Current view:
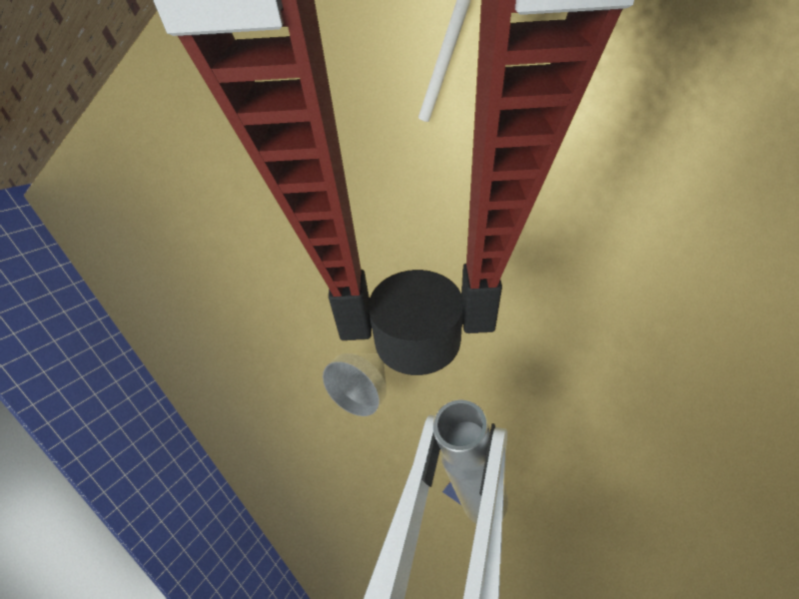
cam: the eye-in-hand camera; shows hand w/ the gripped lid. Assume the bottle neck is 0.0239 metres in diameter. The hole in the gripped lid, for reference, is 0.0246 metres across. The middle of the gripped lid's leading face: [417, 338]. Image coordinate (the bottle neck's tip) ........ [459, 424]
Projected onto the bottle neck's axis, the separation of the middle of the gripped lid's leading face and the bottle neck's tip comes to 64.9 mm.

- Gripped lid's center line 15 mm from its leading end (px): [416, 308]
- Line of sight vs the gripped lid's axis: 37.0°
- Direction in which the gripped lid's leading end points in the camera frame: [0.04, 0.68, 0.73]
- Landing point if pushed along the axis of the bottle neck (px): [450, 426]
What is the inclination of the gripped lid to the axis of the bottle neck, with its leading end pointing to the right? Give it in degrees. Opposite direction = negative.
-10.2
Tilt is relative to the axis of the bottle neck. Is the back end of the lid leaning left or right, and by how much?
Right, 10.2°
